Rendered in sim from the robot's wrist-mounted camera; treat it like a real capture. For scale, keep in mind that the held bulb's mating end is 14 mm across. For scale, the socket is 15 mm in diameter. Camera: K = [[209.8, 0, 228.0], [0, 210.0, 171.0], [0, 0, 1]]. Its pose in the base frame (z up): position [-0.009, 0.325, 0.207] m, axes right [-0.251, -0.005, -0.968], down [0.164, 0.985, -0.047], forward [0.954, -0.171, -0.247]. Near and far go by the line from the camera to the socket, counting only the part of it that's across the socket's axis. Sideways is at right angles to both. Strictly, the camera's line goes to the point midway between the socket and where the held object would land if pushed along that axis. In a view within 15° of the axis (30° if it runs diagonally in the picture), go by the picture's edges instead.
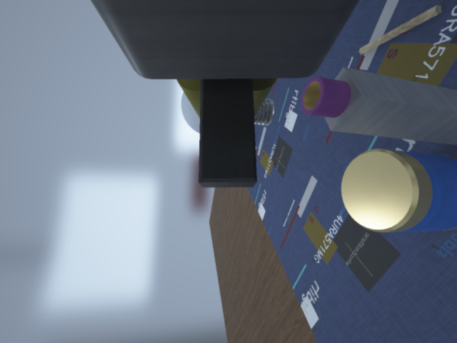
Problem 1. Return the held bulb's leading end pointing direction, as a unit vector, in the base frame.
[0.01, -0.02, -1.00]
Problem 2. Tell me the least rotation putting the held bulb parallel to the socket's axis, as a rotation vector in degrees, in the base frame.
[1, 1, 0]
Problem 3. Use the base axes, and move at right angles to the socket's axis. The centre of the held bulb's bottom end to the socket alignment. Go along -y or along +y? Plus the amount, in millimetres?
10 mm -y
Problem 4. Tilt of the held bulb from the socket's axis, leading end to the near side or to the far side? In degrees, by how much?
1.3 degrees to the far side
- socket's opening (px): (311, 95)
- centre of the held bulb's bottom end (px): (269, 112)
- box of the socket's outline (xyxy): [303, 81, 320, 110]
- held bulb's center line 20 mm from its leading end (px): (233, 108)
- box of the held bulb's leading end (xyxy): [264, 99, 275, 125]
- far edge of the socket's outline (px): (304, 95)
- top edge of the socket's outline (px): (315, 81)
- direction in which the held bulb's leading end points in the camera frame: [0.96, 0.03, 0.26]
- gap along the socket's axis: 23 mm
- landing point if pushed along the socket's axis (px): (306, 117)
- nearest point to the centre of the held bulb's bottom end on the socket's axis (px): (273, 89)
